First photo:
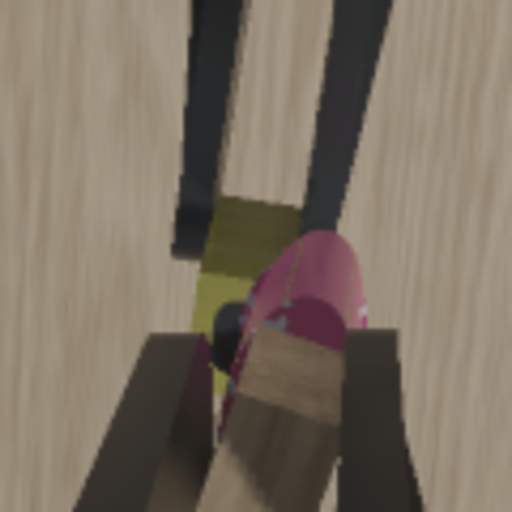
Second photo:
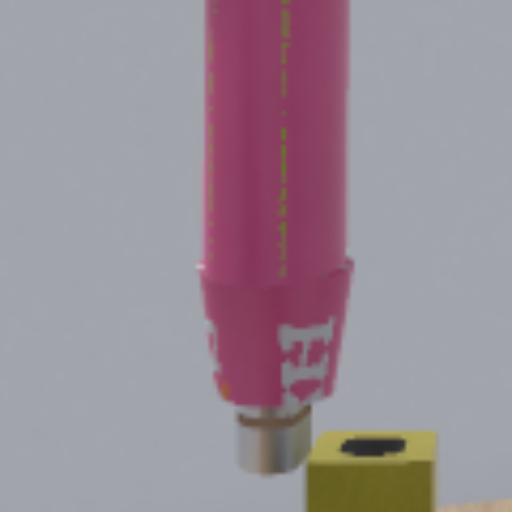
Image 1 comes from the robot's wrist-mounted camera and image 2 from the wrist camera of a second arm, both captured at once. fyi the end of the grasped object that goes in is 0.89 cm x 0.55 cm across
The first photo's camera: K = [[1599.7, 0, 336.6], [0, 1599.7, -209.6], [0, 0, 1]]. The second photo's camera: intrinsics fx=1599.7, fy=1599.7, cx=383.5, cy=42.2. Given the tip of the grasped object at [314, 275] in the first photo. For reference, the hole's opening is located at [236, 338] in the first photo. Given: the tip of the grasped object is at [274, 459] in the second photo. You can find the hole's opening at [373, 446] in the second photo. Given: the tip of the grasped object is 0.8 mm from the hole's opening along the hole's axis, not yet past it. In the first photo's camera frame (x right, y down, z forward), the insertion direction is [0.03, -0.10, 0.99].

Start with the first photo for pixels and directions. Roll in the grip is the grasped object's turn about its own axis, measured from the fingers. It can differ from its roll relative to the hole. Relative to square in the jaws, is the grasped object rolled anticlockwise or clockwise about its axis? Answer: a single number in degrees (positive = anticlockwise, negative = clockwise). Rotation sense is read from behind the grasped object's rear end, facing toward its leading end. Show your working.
Across its leading end, its midline runs from [293, 268] to [335, 282]
Square in the fingers, that would run from [292, 275] to [336, 275]
So it's rolled about 20° clockwise
Answer: -20
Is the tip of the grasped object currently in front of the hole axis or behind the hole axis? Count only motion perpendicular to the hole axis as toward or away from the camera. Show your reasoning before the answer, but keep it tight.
The first photo: leading end at [314, 275], hole at [236, 338]
The second photo: leading end at [274, 459], hole at [373, 446]
Let g be the gap along the axis, d the offset away from the first photo's camera, and s the offset to the right in the first photo
s ≈ 8.0 mm
In the first photo it looks -8.5 mm out along the axis: 0.43 g + 0.9 d - 0.04 s = -8.5
In the second photo it looks -0.9 mm out along the axis: 0.98 g + 0.19 d + 0.01 s = -0.9
Solving: g = 0.8 mm, d = -9.5 mm
Answer: in front
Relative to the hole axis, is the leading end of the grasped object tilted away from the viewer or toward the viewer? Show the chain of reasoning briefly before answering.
If it were straight, the grasped object would be seen about 23° from end-on
It's seen about 16° from end-on
Its rear end leans 23 - 16 = 7° toward the viewer, so its leading end points away from the viewer
Answer: away
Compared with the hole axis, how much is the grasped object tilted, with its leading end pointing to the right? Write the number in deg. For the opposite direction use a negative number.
3
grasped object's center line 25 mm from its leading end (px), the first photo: [298, 346]
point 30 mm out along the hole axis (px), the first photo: [209, 472]
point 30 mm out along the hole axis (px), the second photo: [366, 118]
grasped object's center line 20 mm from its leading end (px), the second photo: [276, 228]
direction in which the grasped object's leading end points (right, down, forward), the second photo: [-0.01, 1.00, 0.06]
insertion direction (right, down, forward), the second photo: [0.02, 1.00, -0.06]
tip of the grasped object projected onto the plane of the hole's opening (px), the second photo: [274, 468]
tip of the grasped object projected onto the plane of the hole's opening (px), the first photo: [314, 272]
